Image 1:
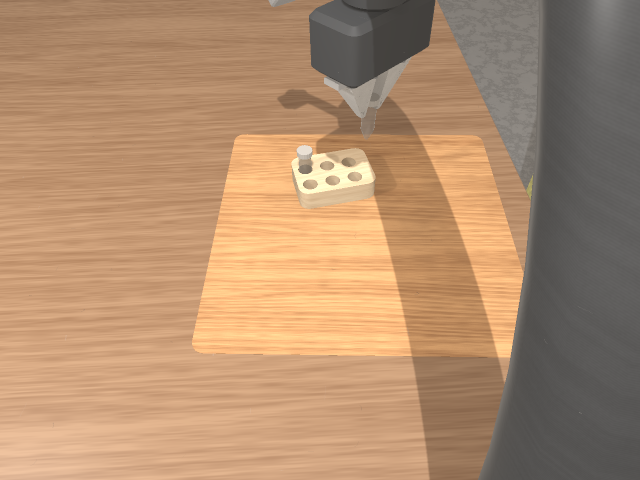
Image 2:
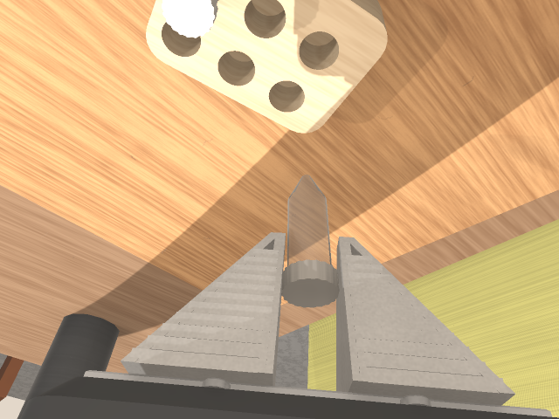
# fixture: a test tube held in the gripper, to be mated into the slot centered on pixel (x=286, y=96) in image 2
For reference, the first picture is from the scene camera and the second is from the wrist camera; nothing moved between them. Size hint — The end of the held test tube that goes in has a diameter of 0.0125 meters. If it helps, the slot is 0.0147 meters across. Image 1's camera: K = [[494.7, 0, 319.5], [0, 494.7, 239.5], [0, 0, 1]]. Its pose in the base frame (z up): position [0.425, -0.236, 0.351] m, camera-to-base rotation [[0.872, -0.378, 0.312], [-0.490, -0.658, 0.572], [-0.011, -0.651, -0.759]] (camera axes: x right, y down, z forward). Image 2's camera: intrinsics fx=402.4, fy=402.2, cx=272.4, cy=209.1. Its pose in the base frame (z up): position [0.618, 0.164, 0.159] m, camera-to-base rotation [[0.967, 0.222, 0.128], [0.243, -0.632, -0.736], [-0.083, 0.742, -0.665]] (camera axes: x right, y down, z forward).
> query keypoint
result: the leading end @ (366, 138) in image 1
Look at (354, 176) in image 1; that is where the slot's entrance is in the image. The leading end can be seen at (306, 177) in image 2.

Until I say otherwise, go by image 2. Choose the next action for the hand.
Tilt the test tube's rear end 3.1° left, pivoting on its leading end. Move the test tube 9.4 mm left and 2.9 mm to the near side. Then guide it straight in.
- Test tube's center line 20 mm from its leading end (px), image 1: (368, 120)
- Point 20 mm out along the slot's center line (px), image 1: (355, 161)
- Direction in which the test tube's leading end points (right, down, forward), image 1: [-0.03, 0.68, 0.74]
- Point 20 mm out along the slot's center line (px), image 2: (283, 126)
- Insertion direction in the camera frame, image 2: [0.08, -0.74, 0.66]
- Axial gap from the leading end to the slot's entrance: 44.0 mm
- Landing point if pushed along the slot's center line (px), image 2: (309, 104)
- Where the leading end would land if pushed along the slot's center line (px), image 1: (363, 173)
